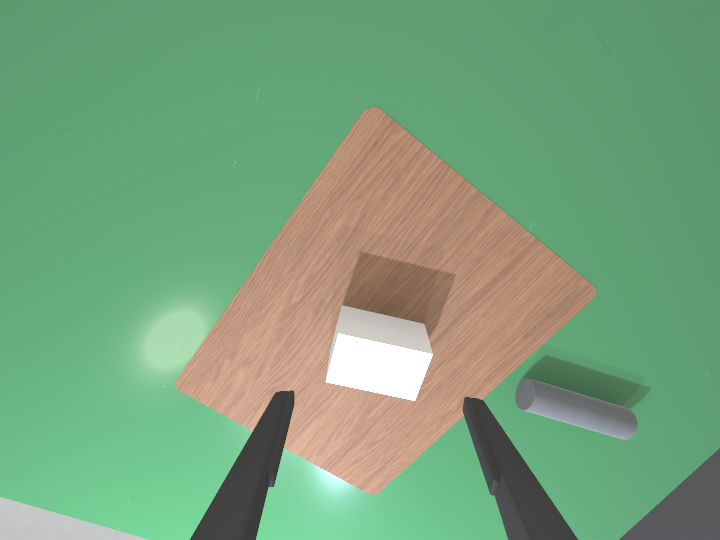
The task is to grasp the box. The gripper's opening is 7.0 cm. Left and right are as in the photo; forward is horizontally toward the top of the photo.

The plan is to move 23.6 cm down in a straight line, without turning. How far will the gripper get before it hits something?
About 20.0 cm
